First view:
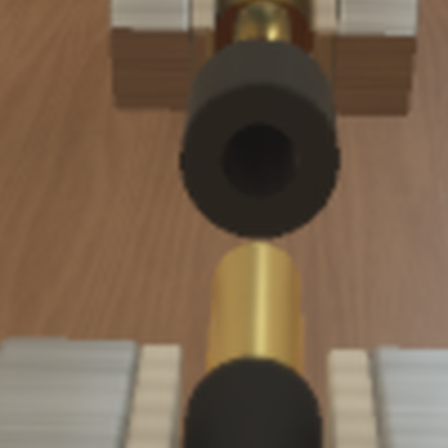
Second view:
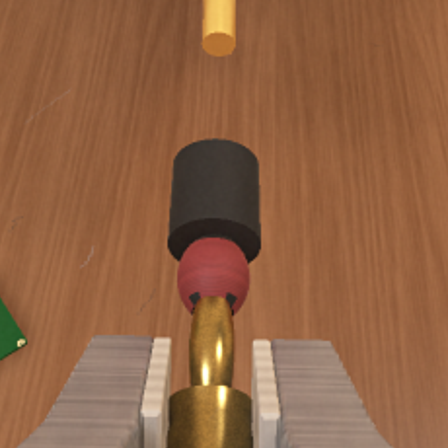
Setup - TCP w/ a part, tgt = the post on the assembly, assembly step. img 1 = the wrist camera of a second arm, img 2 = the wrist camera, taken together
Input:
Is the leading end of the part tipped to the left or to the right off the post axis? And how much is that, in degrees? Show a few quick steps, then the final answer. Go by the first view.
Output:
Leading end at (259, 161)
50 mm back along its center line: (263, 21)
If it were straight, that would be at (263, 21)
The difference has a component of 0.0 px to the left
At about 8.8 px/mm, that's 0.0 / 8.8 = 0.0 mm
Its tail end leans asin(0.0 / 50) = 0° that way
So: 0 degrees
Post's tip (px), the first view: (256, 286)
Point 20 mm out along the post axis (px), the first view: (259, 194)
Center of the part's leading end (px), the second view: (216, 165)
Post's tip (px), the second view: (218, 44)
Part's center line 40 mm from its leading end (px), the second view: (210, 416)
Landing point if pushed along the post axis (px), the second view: (218, 44)
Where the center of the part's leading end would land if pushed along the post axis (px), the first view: (256, 286)

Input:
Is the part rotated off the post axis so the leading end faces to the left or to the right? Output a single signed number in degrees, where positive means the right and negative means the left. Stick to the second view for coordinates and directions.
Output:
0

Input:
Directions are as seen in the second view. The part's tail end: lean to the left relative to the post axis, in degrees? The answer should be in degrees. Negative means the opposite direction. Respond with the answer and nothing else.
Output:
0
